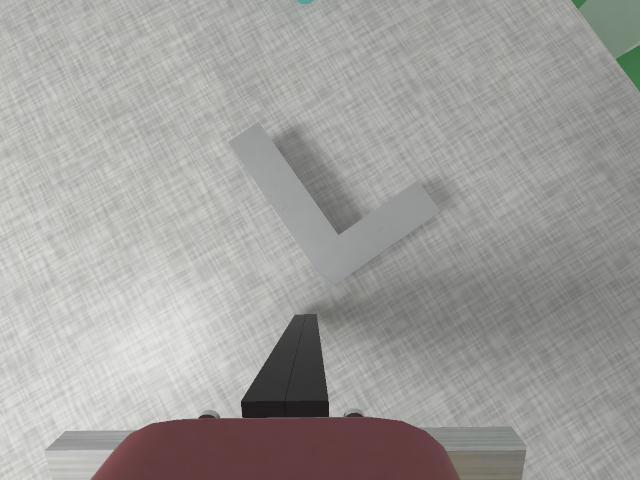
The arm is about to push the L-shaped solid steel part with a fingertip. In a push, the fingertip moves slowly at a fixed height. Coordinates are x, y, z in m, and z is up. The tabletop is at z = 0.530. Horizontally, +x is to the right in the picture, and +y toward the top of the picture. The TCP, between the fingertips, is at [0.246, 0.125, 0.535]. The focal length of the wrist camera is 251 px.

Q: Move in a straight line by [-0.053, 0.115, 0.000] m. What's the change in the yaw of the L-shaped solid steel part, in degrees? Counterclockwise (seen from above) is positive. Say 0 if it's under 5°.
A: 0

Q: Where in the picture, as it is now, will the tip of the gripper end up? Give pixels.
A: [220, 125]
